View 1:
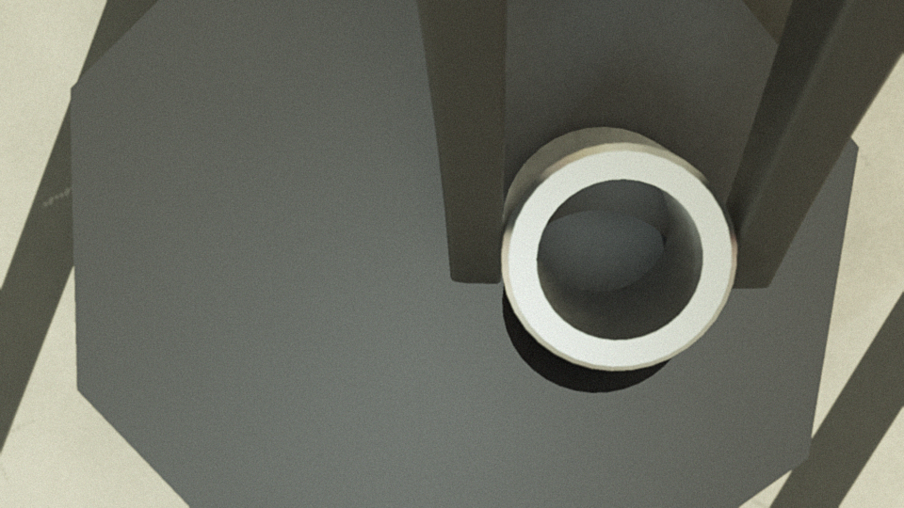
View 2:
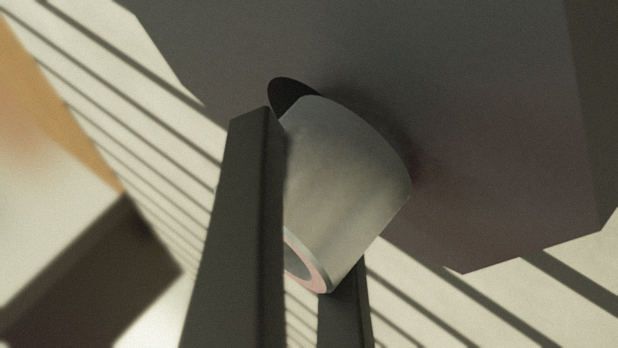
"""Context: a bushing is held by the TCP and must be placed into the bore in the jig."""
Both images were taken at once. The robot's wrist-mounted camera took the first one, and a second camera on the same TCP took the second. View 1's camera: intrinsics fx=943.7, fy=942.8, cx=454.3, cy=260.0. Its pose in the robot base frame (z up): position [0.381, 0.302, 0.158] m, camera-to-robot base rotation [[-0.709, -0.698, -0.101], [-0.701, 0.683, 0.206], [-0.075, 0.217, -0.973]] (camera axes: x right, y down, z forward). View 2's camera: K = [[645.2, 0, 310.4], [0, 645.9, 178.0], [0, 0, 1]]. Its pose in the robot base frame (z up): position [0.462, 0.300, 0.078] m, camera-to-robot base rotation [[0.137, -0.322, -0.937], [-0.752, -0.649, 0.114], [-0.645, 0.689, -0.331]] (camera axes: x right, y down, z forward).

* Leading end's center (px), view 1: (599,224)
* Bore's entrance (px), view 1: (596,303)
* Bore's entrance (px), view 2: (318,130)
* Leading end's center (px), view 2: (351,151)
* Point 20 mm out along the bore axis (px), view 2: (248,203)
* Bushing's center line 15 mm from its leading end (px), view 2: (297,211)
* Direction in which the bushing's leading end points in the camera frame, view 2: [0.64, -0.70, 0.32]
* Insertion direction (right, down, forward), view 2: [0.64, -0.69, 0.33]
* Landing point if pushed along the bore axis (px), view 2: (359,142)
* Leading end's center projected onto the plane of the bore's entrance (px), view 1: (598,221)
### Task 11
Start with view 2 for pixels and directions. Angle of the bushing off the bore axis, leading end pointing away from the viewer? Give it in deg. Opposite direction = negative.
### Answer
-1
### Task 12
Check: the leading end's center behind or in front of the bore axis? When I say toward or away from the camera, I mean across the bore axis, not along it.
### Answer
In front
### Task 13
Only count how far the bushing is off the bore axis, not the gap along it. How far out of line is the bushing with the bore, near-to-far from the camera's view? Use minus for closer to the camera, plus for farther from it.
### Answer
-9 mm
